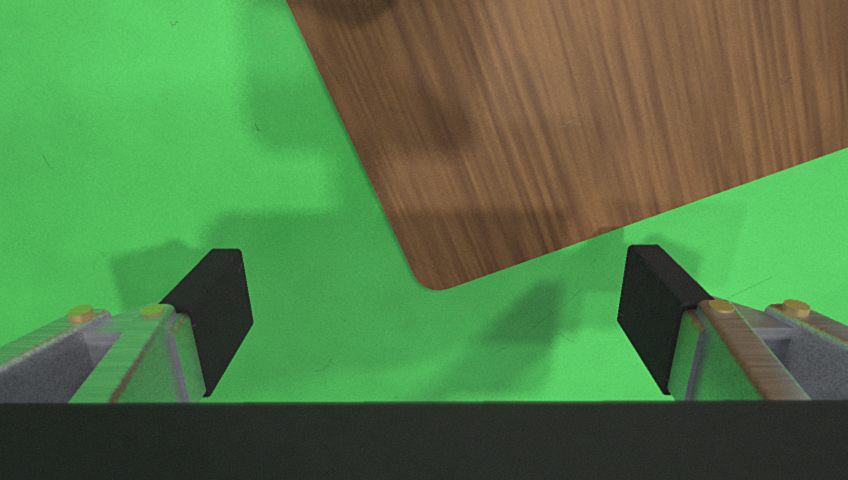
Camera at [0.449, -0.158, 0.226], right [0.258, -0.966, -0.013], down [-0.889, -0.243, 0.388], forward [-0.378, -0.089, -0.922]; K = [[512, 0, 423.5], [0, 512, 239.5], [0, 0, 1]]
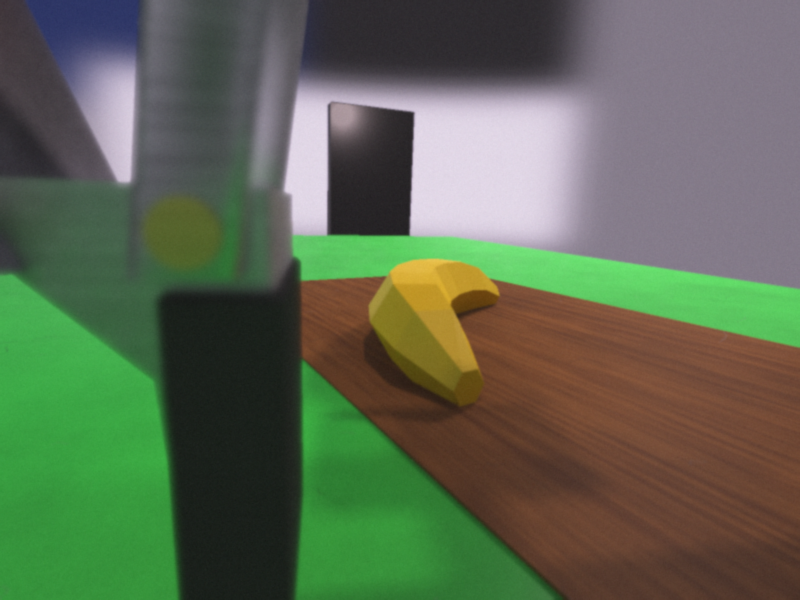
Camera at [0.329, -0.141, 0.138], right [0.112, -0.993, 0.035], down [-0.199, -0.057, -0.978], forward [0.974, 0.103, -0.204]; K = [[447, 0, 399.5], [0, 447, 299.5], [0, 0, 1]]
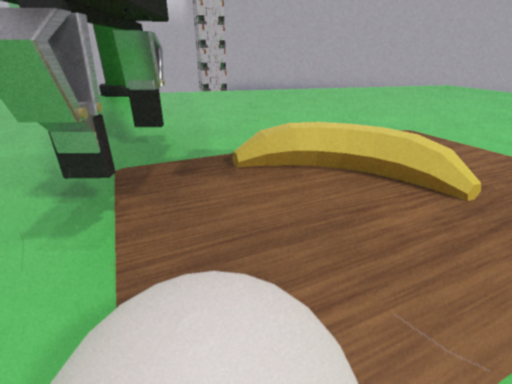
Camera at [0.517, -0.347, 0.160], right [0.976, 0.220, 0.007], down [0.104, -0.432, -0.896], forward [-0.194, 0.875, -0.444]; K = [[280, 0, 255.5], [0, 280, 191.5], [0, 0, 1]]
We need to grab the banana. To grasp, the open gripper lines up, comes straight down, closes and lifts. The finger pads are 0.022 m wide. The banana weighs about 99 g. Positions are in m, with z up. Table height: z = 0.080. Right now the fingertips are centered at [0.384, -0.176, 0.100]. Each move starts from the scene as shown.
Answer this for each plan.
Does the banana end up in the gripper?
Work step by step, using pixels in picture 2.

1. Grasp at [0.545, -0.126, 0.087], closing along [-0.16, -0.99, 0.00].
Open fingertips: [319, 302] and [523, 321]
Their height above the table: 0.007 m
Way in: clear.
The fingers overlap it by 0.023 m from their tips.
Width at the pads: 0.035 m
Once gripped, the pads press on it head-on.
Weight: about 99 g
Center of mass: [431, 301], 0.008 m horizontally from the middle of where it's gripped
The pads can hold that.
Answer: Yes

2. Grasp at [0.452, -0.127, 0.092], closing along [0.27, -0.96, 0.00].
Open fingertips: [206, 372] and [559, 363]
Their height above the table: 0.012 m
Way in: clear.
The fingers overlap it by 0.007 m from their tips.
They meet a corner or a slope.
That's too steep for friction to hold.
Answer: No

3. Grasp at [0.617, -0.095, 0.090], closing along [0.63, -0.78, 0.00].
Open fingertips: [302, 284] and [440, 275]
Their height above the table: 0.010 m
Way in: clear.
Between the pads: nothing. They close 0.027 m to the side of it.
Answer: No

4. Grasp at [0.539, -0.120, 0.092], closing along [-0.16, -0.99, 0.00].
Open fingertips: [304, 295] and [513, 314]
Their height above the table: 0.012 m
Way in: clear.
The fingers overlap it by 0.019 m from their tips.
Width at the pads: 0.036 m
Once gripped, the pads press on it head-on.
Weight: about 99 g
Center of mass: [431, 301], 0.008 m horizontally from the middle of where it's gripped
The pads can hold that.
Answer: Yes
